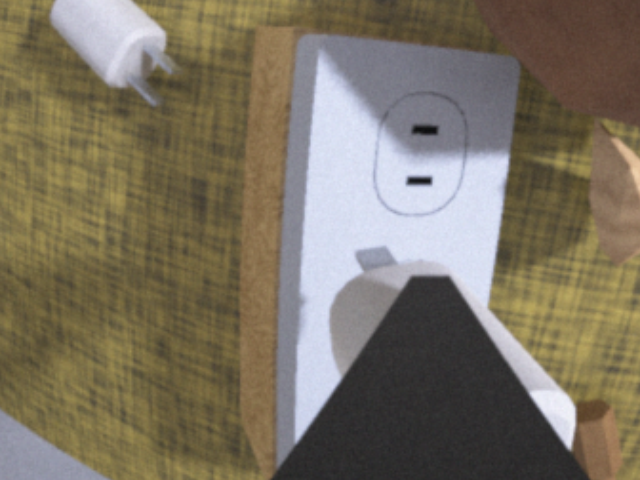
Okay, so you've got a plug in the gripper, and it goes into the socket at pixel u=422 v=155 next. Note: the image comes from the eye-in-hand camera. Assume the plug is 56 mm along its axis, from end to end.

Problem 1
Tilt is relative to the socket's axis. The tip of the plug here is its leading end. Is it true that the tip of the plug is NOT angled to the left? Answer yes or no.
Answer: yes

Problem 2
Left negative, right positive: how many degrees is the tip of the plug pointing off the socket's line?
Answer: 6°

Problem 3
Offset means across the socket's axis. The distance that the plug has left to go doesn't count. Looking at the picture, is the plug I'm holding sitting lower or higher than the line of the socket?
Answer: lower

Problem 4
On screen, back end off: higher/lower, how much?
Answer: Lower, 5°

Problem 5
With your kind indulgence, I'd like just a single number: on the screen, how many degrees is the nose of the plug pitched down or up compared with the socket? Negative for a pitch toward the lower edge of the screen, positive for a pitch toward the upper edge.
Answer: +5°

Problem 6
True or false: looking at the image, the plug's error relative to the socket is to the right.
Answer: False

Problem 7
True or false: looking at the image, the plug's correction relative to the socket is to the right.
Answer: True

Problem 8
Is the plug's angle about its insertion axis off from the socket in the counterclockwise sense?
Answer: Yes.

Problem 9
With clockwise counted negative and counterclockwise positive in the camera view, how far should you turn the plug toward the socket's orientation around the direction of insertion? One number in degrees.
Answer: -9°
